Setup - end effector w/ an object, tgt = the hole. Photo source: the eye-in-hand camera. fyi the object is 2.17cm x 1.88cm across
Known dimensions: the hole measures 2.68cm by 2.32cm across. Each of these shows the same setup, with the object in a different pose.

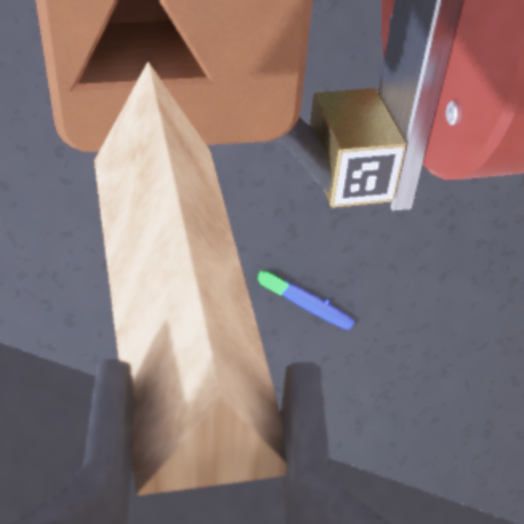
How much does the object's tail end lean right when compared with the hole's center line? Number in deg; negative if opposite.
+2
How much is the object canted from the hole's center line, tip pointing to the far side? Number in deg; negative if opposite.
-2
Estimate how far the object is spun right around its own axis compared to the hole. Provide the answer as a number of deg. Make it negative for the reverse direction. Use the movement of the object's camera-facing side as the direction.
0
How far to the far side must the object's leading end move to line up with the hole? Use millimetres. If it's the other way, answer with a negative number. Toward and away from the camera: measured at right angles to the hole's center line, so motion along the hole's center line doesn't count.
-2.9

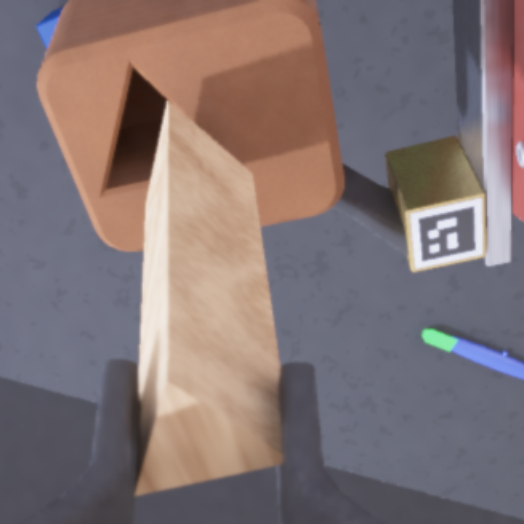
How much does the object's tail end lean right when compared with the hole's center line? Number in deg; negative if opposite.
+3
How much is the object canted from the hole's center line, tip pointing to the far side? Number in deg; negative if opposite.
+2
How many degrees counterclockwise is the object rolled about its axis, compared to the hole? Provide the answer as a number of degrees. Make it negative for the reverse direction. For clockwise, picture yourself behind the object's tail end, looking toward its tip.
+2

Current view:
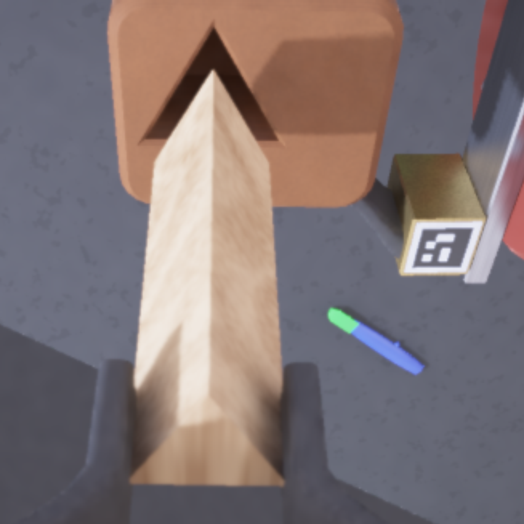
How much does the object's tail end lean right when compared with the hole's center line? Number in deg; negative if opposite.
0
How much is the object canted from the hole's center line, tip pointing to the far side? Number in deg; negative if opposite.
0
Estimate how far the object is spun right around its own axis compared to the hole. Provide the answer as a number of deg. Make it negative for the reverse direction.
0
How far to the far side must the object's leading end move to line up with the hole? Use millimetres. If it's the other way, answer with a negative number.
0.0

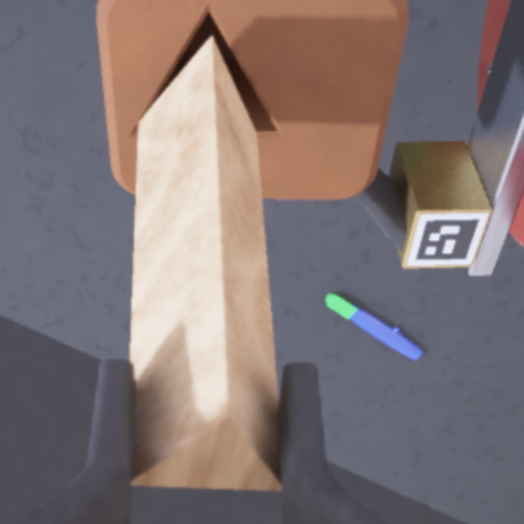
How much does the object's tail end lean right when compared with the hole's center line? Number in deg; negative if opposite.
+2
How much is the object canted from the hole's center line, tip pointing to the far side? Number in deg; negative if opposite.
-6
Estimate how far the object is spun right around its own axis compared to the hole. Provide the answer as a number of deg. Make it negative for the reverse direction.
+7
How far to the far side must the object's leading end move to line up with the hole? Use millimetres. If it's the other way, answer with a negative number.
+2.1

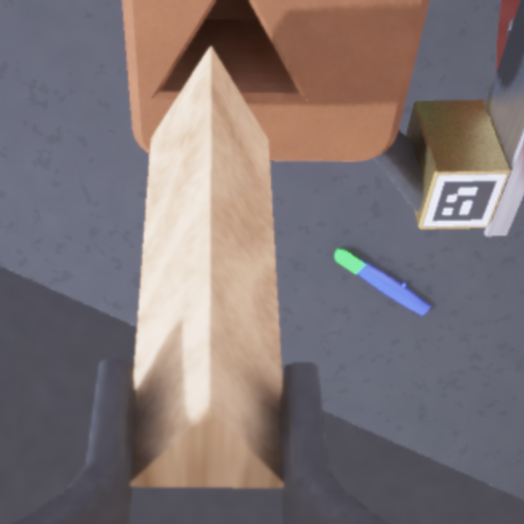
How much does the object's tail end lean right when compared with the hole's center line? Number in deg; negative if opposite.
0
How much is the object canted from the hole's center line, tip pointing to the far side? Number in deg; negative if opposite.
0
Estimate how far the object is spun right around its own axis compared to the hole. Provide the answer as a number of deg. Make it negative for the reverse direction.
0
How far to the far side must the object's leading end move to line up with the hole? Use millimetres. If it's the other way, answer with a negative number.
-4.0

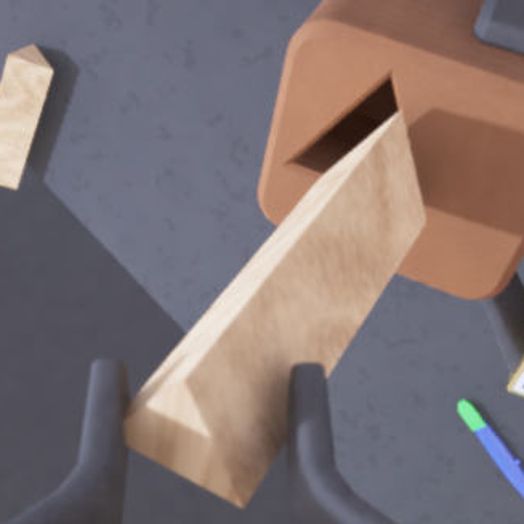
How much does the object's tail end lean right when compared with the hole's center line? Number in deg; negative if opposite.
-5
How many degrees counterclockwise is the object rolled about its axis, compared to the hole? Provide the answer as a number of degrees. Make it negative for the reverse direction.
+1

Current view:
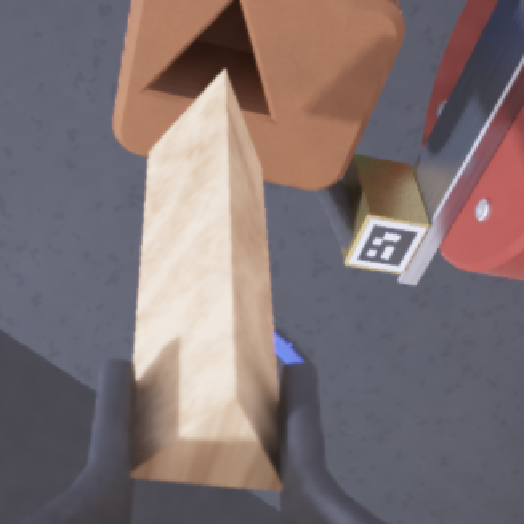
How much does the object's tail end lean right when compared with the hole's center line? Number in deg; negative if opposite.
+1
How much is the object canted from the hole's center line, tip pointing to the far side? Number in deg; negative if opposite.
0
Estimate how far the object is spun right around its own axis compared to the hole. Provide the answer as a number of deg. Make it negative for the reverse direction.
-3
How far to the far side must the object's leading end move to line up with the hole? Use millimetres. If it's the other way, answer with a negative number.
+0.4

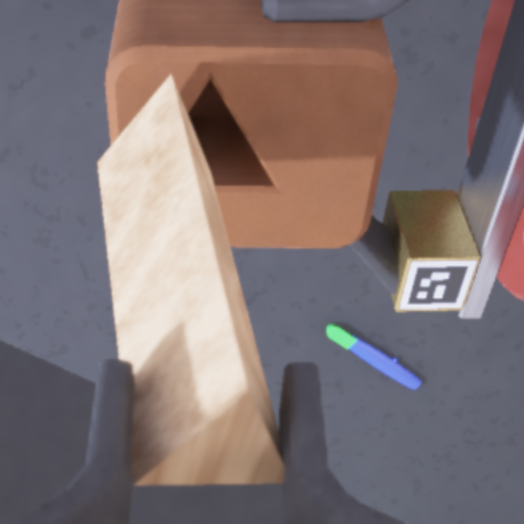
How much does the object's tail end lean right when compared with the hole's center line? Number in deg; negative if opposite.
+9
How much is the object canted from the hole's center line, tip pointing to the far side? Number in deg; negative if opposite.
+1
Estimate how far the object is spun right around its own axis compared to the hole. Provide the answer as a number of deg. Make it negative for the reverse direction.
+11
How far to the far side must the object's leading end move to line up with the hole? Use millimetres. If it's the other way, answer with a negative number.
+5.8
